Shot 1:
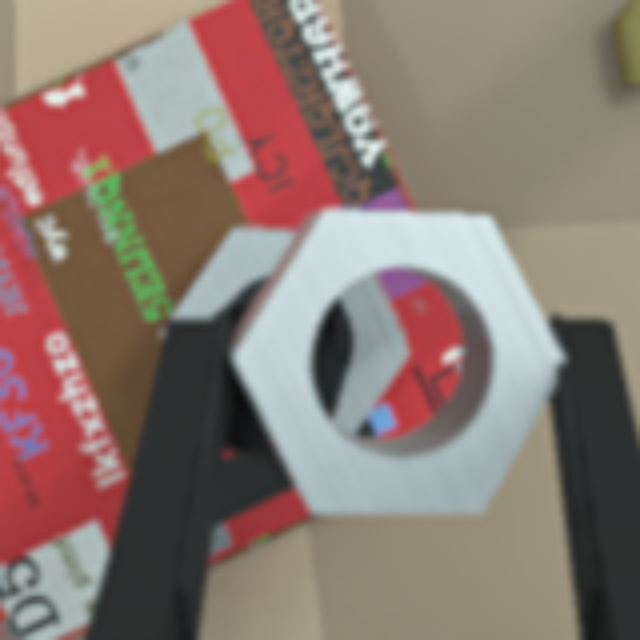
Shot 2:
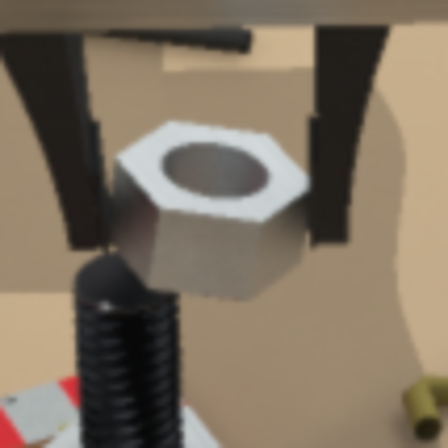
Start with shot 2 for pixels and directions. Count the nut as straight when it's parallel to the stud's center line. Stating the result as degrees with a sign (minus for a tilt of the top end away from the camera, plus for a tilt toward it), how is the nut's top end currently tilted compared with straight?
-2.2°

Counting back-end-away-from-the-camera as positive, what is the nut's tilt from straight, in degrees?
2.2 degrees

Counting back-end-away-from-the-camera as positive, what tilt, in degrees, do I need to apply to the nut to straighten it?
-2.2 degrees

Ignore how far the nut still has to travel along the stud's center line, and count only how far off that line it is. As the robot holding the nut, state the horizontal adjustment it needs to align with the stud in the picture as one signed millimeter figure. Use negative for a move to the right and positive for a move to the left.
+12 mm

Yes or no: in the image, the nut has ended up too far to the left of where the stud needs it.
No

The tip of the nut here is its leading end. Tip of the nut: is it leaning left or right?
Left.

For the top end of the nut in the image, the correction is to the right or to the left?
left

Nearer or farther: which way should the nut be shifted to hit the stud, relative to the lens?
Nearer

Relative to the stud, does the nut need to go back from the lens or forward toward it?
Forward toward the lens, 2 mm.

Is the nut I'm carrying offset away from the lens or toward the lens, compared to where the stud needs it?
It's offset away from the lens.
